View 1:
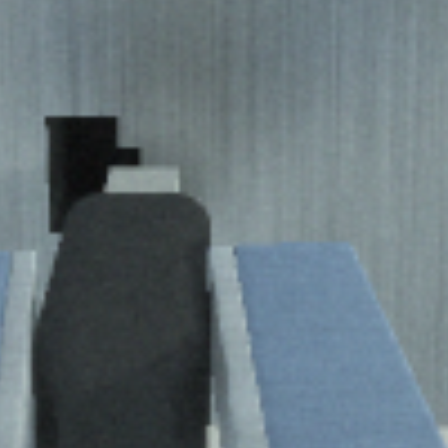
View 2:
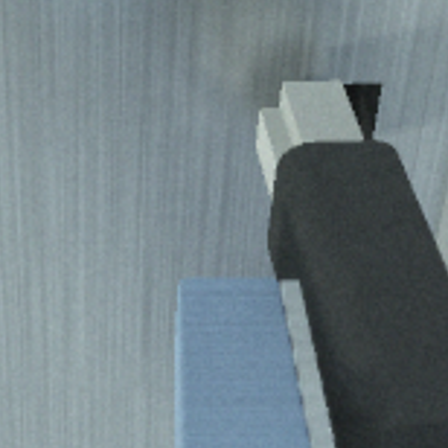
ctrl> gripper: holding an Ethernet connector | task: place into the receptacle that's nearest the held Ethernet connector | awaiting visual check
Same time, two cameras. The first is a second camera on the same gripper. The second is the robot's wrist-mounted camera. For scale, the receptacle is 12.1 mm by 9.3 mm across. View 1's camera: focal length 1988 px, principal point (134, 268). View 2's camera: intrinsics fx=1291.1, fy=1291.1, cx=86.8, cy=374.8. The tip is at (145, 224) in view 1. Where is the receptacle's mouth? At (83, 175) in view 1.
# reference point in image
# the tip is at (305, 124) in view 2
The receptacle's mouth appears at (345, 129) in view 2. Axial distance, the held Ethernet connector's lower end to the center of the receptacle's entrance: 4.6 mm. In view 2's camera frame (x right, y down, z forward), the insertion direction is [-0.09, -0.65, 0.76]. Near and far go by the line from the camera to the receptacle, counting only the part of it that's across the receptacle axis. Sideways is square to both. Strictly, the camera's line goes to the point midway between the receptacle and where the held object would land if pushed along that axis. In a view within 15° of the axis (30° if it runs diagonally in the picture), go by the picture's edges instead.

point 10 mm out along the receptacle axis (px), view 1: (73, 208)
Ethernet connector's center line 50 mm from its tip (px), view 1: (117, 427)
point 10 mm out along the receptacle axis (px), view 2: (367, 173)
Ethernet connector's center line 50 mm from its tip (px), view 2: (410, 434)
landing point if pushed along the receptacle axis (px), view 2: (296, 105)
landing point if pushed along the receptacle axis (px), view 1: (149, 209)
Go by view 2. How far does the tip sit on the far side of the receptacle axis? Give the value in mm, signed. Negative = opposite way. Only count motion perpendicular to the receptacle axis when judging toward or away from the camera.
-6
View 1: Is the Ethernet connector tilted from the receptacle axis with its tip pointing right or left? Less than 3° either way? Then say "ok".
ok
